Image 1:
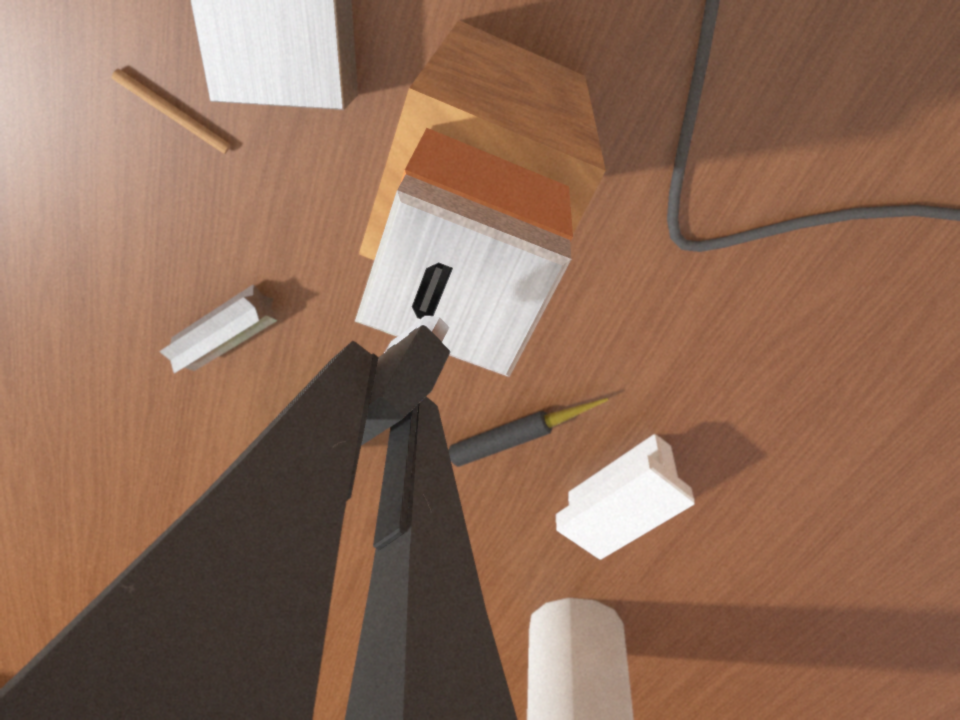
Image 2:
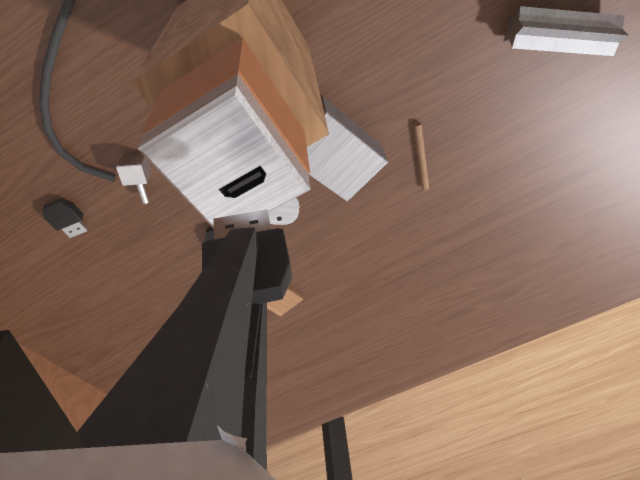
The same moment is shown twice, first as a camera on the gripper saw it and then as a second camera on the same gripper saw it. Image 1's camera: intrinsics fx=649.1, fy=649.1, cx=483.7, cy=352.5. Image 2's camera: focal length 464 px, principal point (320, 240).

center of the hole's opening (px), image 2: (244, 183)

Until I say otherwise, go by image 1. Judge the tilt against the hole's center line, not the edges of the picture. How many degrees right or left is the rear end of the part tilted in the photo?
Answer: 8° left.

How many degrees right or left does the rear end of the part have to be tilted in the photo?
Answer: 8° right.
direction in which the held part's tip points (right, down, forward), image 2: [-0.19, -0.70, 0.69]
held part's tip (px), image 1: (416, 336)
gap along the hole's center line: 17 mm
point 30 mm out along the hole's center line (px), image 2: (239, 251)
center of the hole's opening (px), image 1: (430, 292)
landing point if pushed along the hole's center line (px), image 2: (244, 184)
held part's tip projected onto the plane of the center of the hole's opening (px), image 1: (429, 291)
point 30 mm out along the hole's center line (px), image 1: (404, 377)
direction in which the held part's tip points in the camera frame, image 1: [0.22, -0.55, 0.81]
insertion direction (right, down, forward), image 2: [-0.09, -0.63, 0.77]
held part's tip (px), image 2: (241, 219)
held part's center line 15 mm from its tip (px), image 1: (389, 383)

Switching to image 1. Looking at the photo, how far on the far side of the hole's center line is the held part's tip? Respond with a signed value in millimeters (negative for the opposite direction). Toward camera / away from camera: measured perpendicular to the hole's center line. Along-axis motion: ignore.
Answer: 0

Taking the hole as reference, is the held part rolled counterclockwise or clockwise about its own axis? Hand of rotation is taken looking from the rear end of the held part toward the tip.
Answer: clockwise

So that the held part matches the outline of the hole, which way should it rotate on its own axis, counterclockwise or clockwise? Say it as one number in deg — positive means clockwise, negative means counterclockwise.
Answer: -26
